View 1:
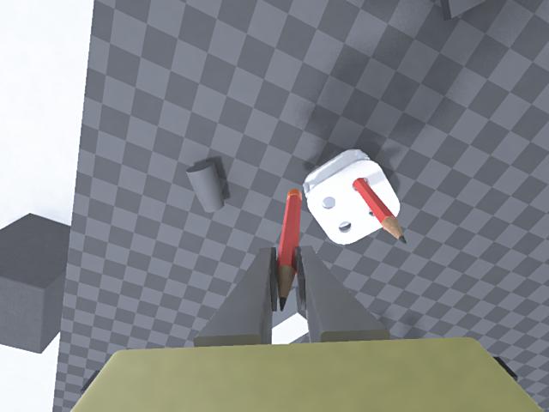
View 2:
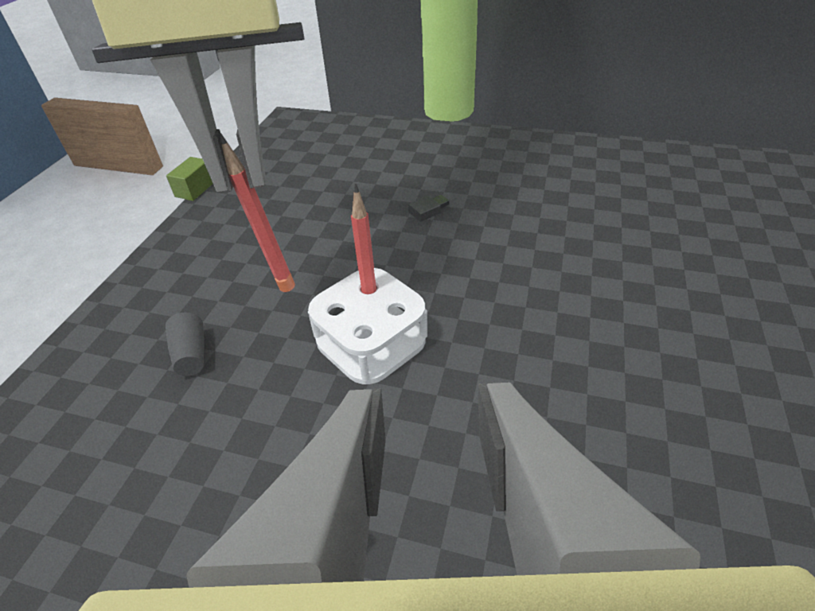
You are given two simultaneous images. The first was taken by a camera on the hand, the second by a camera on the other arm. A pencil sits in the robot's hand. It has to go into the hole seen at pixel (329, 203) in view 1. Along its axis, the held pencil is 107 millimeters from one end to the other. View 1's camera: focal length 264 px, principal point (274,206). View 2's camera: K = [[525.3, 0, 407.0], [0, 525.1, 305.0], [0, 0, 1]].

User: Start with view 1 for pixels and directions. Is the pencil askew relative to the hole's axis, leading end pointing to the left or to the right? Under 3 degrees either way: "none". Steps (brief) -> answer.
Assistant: Leading end at (294,194)
50 mm back along its center line: (290,230)
If it were straight, that would be at (300,230)
The difference has a component of 9.3 px to the left
At about 1.76 px/mm, that's 9.3 / 1.76 = 5.3 mm
Its back end leans asin(5.3 / 50) = 6° that way, so its leading end points to the right
=> right
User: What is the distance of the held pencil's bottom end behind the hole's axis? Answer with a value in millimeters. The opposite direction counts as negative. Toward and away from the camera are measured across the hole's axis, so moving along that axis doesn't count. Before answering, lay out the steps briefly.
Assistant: View 1: leading end at (294,194), hole at (329,203)
View 2: leading end at (287,287), hole at (335,308)
Let g be the gap along the axis, d the offset away from view 1's camera, and s the offset to the right in view 1
s ≈ -23.2 mm
In view 1 it looks -15.6 mm out along the axis: 0.47 g + 0.88 d + 0.1 s = -15.6
In view 2 it looks 18.9 mm out along the axis: 0.72 g - 0.68 d + 0.16 s = 18.9
Solving: g = 11.4 mm, d = -21.2 mm
=> -21.2
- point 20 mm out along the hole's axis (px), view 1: (334,215)
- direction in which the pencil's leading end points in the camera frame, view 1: [0.11, -0.45, 0.89]
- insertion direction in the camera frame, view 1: [0.01, -0.44, 0.90]
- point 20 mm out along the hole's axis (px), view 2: (331,285)
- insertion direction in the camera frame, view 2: [0.04, 0.71, 0.71]
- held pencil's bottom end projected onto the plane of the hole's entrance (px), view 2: (291,300)
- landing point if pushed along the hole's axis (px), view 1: (293,188)
